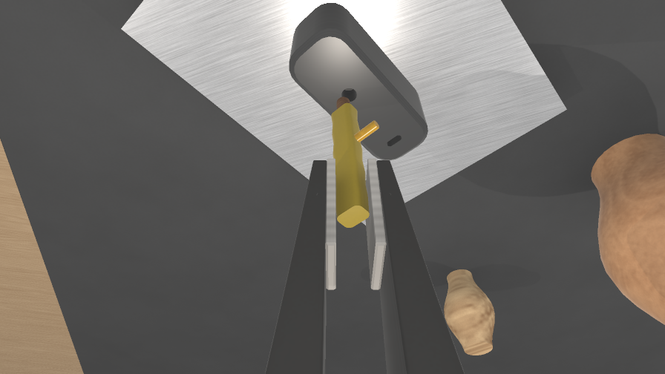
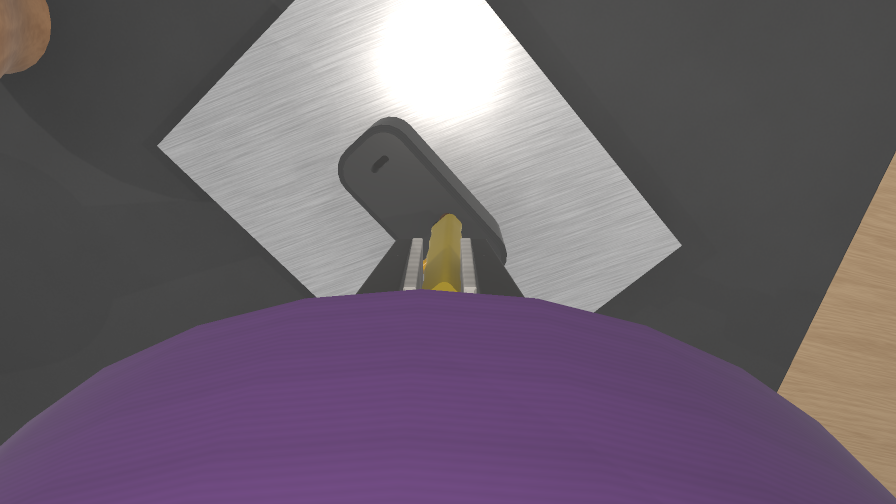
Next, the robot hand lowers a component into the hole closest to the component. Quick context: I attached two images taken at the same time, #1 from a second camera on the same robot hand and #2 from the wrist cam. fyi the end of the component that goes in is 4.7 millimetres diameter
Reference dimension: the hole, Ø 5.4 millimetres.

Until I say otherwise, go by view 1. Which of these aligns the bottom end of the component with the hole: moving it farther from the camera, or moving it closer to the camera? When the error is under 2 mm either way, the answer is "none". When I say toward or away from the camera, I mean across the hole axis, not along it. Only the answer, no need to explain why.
closer

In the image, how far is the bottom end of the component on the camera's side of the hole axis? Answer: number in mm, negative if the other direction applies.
-2.7
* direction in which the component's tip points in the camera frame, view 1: [-0.03, -0.66, 0.75]
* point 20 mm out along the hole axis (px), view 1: (350, 128)

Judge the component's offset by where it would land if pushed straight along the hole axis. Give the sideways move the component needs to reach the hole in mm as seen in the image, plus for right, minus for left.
+2.2 mm
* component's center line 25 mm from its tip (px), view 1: (346, 144)
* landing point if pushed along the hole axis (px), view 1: (343, 102)
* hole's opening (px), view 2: (440, 229)
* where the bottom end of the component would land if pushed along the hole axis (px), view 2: (447, 220)
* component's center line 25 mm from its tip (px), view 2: (444, 248)

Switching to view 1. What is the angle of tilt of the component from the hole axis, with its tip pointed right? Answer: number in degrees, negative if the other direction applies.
-2

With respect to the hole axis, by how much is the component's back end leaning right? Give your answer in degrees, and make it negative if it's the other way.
2

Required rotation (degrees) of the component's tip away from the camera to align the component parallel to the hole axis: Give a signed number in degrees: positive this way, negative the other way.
-1
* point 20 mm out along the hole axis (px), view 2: (439, 250)
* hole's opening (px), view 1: (349, 95)
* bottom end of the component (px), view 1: (343, 102)
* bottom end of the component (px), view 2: (447, 220)

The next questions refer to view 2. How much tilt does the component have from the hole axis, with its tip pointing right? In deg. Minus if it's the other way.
1

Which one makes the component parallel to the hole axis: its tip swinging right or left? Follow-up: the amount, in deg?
1 degree left
